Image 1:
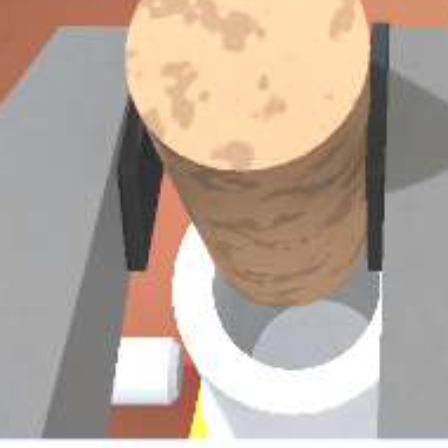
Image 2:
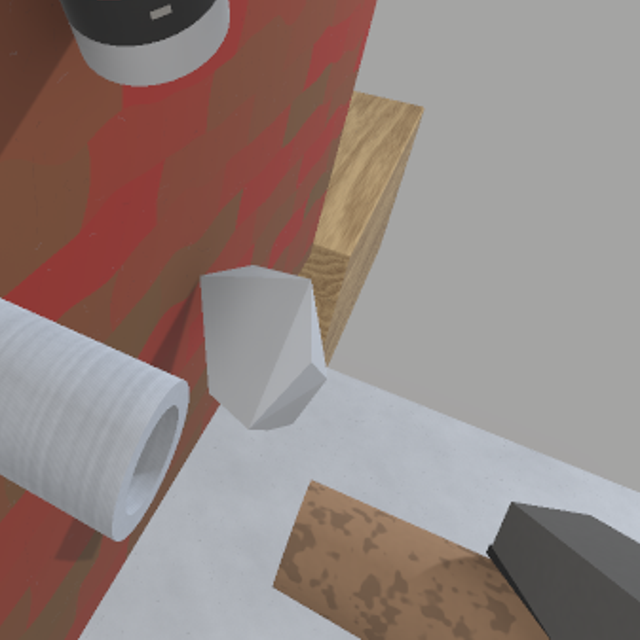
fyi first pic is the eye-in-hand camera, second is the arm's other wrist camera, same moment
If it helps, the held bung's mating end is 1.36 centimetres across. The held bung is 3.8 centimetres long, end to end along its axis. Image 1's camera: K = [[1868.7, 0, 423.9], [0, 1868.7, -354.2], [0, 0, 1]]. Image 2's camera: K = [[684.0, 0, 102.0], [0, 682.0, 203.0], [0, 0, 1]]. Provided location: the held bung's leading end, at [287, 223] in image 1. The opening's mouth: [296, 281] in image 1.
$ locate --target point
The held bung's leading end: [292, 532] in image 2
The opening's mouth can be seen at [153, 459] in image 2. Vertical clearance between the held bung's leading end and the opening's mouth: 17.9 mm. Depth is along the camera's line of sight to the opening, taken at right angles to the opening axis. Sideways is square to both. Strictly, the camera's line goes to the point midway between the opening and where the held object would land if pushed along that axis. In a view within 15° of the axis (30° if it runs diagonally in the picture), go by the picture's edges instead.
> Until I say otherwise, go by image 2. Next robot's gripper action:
It's lined up and straight, so guide it straight in.
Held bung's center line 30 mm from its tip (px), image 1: [258, 95]
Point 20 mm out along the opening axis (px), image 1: [281, 217]
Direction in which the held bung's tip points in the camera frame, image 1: [0.00, 0.53, 0.85]
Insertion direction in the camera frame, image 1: [0.00, 0.53, 0.85]
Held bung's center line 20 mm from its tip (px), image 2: [482, 629]
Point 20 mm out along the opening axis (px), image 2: [310, 539]
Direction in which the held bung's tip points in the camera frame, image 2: [-0.86, -0.30, 0.41]
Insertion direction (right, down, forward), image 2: [-0.86, -0.30, 0.41]
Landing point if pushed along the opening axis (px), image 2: [153, 461]
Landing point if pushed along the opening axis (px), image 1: [300, 280]
